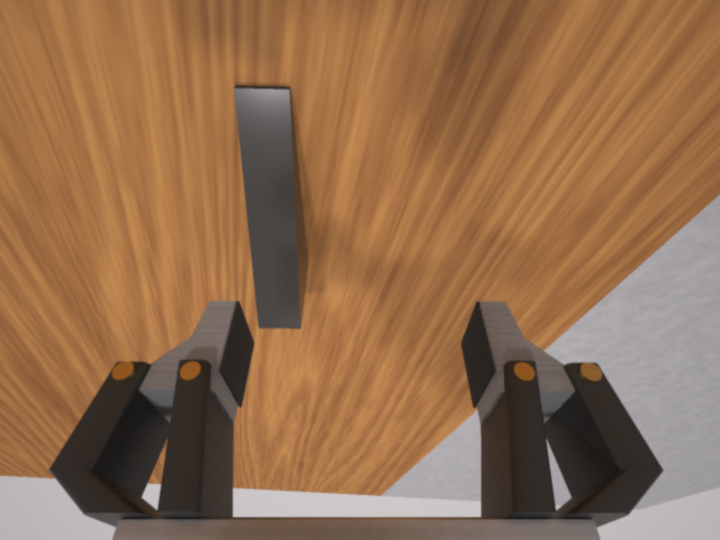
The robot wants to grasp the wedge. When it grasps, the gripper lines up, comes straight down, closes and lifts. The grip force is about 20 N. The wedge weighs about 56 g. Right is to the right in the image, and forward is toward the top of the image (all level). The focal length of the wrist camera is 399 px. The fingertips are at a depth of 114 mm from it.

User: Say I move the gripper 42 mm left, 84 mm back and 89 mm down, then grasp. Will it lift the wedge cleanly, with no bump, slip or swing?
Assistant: Yes

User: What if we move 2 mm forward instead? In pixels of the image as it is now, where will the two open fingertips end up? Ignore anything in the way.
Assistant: (246, 319) and (468, 320)
